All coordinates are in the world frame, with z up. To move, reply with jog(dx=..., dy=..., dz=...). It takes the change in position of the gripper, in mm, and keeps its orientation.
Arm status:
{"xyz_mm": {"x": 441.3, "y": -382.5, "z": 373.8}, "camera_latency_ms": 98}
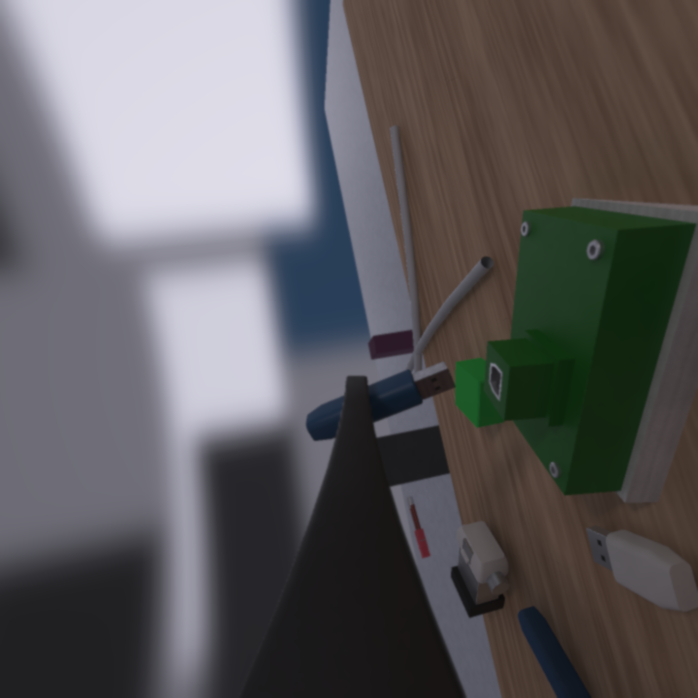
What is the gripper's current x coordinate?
441.3
